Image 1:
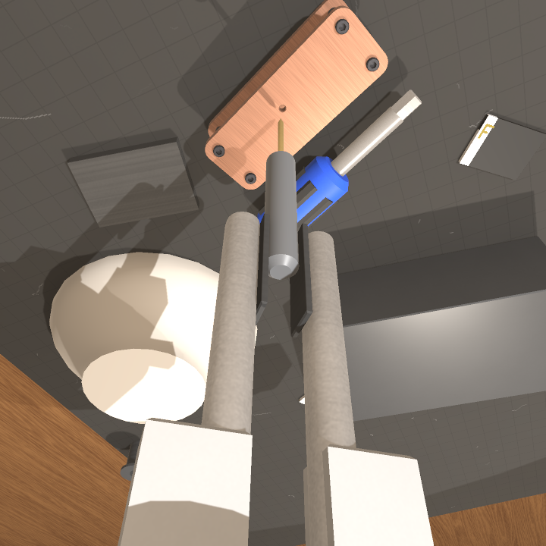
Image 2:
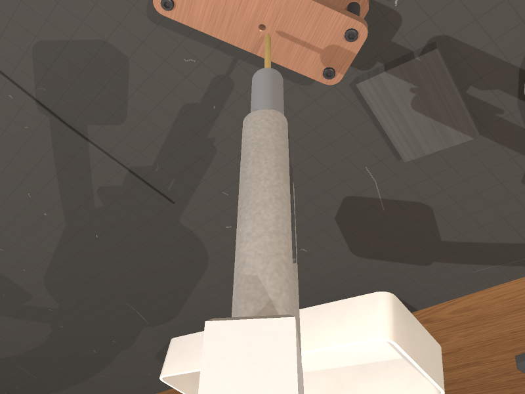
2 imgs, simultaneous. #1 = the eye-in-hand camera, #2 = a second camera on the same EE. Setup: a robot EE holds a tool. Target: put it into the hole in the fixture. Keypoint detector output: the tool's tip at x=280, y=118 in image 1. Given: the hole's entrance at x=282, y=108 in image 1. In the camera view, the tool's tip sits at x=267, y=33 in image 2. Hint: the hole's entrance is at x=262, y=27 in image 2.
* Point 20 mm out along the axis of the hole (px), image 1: x=285, y=129
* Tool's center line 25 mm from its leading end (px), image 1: x=280, y=156
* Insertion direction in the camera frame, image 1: [-0.04, -0.63, 0.77]
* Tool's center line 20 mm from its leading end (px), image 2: x=267, y=64
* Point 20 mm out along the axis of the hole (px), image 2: x=252, y=58
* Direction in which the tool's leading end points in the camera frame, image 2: [0.01, -0.74, 0.68]
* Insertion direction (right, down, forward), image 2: [0.16, -0.73, 0.66]
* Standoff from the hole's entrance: 3.8 mm
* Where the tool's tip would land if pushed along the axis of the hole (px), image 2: x=269, y=27
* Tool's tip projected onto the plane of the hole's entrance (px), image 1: x=280, y=115
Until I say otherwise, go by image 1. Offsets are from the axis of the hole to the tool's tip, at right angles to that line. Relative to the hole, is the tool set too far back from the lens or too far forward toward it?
Too far back from the lens, 2.4 mm.
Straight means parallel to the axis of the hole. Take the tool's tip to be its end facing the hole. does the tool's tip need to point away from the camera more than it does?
yes
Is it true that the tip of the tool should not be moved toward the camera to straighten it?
Yes
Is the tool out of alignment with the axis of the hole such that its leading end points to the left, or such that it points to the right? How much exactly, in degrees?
4° right
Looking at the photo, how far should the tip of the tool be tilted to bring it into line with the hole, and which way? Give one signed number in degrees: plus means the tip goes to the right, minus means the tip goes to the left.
-4°
